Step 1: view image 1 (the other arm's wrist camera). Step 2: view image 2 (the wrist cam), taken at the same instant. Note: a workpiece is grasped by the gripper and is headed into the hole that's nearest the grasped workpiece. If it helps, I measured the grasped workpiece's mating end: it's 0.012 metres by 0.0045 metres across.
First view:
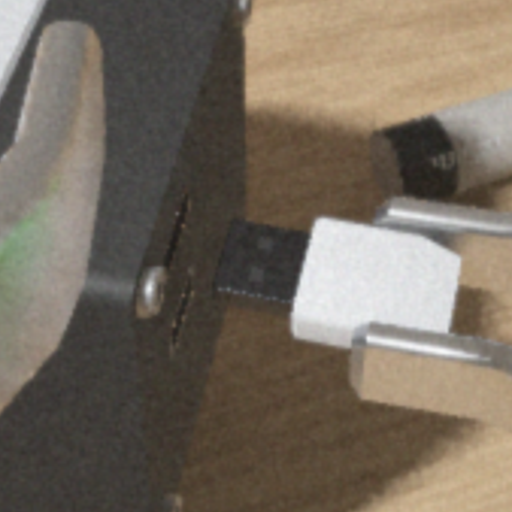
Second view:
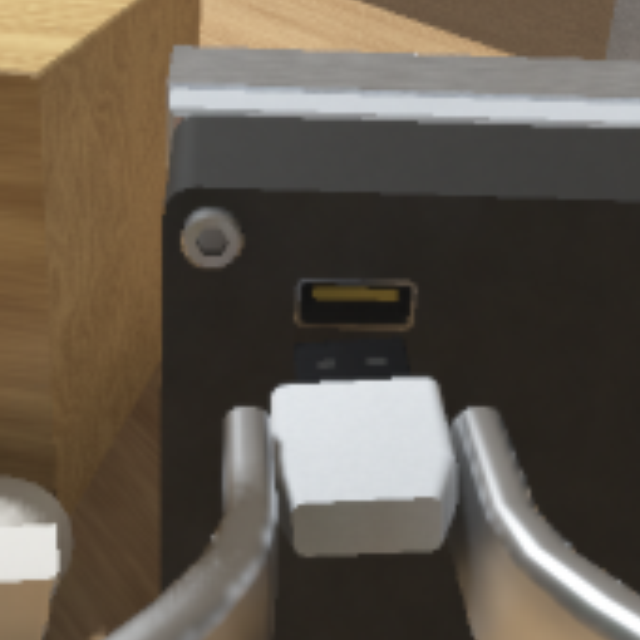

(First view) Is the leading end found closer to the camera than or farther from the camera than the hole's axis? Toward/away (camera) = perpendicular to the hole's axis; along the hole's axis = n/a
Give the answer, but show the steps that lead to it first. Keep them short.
The first view: leading end at (222, 260), hole at (176, 232)
The second view: leading end at (349, 357), hole at (355, 304)
Let g be the gap along the axis, d the offset away from the first view's camera, and s the offset downward in the first view
s ≈ 2.8 mm
In the first view it looks 7.0 mm out along the axis: 0.98 g + 0.19 d = 7.0
In the second view it looks 5.6 mm out along the axis: 0.43 g + 0.84 d + 0.35 s = 5.6
Solving: g = 6.7 mm, d = 2.0 mm
=> Farther

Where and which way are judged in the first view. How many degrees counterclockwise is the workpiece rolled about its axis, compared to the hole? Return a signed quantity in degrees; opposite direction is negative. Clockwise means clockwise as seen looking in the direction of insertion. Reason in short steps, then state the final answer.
Across its leading end, its midline runs from (211, 296) to (232, 225)
Matched to the hole, that would run from (211, 293) to (233, 228)
So it's rolled about 6° counterclockwise
=> 6

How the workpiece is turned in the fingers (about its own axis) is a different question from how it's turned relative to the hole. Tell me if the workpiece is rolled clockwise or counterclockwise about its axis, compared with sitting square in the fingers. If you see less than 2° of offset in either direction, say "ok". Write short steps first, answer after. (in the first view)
Across its leading end, its midline runs from (211, 296) to (232, 225)
Square in the fingers, that would run from (211, 294) to (232, 227)
So it's rolled about 5° counterclockwise
=> Counterclockwise

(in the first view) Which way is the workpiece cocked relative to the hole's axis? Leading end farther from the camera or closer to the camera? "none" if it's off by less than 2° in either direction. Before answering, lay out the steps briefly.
If it were straight, the workpiece would be seen about 81° from end-on
It's seen about 80° from end-on
Its back end leans 81 - 80 = 1° closer to the camera, so its leading end points farther from the camera
=> none

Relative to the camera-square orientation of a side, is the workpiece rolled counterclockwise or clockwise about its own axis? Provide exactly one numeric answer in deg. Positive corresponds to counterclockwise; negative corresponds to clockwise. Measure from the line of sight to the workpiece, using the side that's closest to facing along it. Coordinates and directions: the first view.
-31
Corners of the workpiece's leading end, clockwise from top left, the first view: (232, 216), (233, 234), (212, 304), (210, 287)
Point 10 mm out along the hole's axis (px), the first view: (245, 243)
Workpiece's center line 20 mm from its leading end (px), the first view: (361, 286)
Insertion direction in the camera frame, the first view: [-0.98, -0.14, 0.15]
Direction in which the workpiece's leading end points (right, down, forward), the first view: [-0.97, -0.16, 0.18]
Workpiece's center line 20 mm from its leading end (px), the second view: (359, 451)
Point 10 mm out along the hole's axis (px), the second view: (363, 343)
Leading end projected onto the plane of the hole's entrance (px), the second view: (344, 330)
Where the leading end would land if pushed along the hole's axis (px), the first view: (175, 252)
